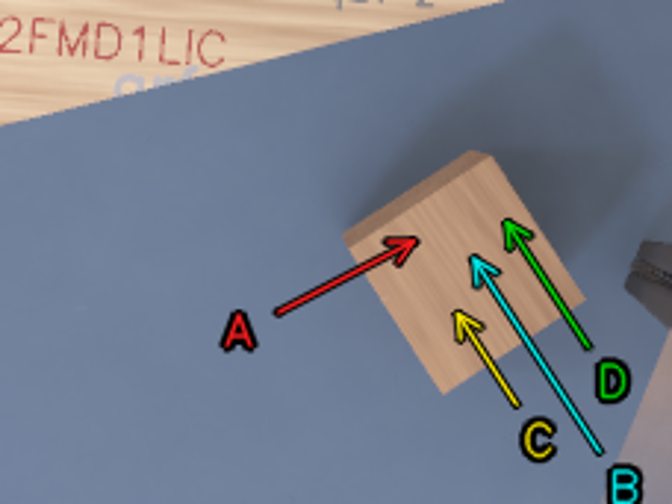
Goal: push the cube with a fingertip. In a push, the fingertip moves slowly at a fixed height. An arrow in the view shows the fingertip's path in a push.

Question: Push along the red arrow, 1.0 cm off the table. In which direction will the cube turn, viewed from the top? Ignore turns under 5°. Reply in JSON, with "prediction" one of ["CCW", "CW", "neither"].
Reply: {"prediction": "CW"}
